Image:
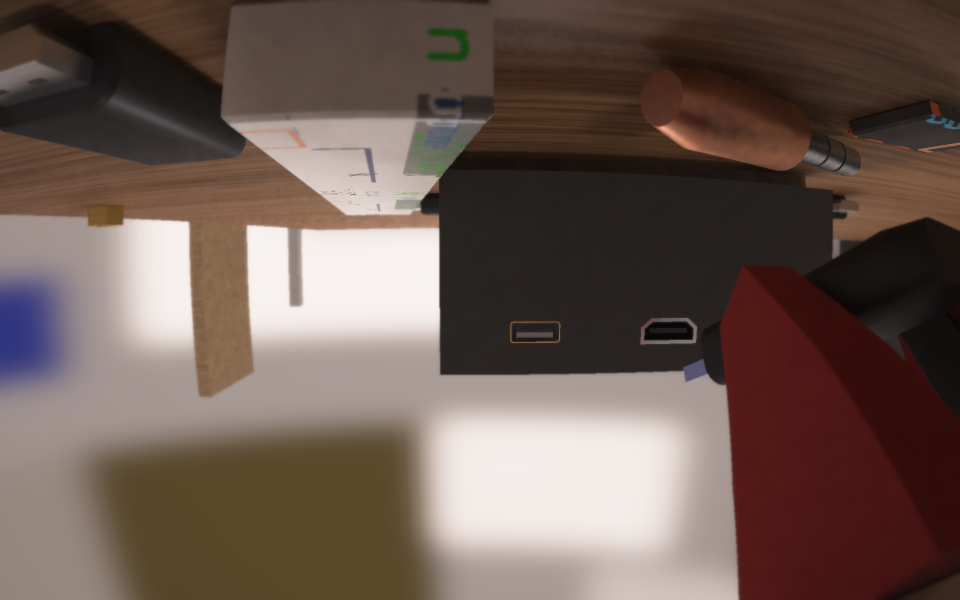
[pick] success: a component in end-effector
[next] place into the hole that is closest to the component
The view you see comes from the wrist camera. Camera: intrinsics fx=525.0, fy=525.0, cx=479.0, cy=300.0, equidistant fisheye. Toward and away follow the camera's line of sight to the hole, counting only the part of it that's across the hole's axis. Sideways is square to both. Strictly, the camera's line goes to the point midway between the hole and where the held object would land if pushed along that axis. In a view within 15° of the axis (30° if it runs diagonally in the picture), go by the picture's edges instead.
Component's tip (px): (710, 369)
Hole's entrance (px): (669, 330)
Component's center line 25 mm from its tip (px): (813, 324)
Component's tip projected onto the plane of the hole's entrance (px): (638, 328)
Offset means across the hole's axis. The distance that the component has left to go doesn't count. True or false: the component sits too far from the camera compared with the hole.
False
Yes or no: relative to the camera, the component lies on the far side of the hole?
No
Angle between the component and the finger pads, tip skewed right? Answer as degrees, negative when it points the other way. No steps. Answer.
-17
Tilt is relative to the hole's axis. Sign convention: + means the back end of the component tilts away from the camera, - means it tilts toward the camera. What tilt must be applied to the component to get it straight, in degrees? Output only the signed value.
-5
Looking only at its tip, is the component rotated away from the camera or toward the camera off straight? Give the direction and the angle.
Toward the camera, 5°
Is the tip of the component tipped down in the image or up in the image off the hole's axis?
Down
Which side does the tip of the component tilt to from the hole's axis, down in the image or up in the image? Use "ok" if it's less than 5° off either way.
Down
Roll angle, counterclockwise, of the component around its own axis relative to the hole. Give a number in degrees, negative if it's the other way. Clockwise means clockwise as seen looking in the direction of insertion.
0
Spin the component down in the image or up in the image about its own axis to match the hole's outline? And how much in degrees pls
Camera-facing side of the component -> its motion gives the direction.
0°
